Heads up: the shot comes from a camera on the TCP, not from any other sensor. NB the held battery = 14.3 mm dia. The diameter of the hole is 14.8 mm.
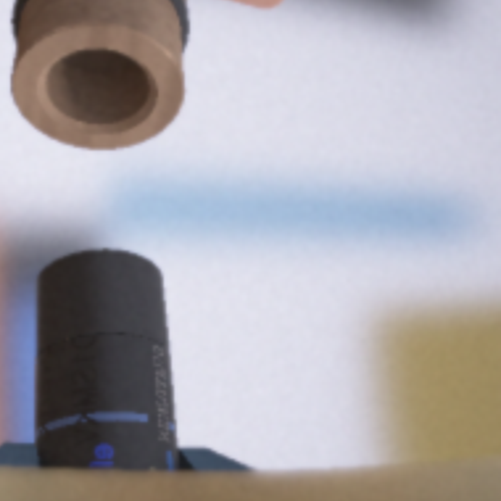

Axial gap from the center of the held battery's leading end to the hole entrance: 31 mm
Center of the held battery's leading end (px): (99, 281)
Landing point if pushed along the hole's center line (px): (108, 89)
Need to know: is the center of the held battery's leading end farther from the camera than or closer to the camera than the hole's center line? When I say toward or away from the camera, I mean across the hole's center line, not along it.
Closer
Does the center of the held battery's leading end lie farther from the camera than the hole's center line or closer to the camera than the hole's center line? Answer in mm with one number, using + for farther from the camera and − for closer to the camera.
-1
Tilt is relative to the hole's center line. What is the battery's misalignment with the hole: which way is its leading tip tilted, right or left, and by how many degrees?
Left, 6 degrees
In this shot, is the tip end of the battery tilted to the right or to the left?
It's tilted to the left.
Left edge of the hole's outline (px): (44, 91)
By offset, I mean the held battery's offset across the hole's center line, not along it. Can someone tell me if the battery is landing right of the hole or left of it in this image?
It's landing right of it.
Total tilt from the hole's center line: 6 degrees
